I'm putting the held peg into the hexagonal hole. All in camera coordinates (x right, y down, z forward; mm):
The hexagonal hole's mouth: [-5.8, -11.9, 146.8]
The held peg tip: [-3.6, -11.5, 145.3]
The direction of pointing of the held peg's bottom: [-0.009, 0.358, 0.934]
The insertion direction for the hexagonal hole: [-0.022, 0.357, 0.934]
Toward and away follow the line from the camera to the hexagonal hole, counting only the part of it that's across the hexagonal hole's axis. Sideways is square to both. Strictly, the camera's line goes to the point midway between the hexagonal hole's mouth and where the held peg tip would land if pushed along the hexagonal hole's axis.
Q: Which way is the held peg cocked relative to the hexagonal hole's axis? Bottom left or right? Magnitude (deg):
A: right, 1 deg
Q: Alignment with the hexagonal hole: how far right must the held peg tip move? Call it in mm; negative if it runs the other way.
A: -2.1
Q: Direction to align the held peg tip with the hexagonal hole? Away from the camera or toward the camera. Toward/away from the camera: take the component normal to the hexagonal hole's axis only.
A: away
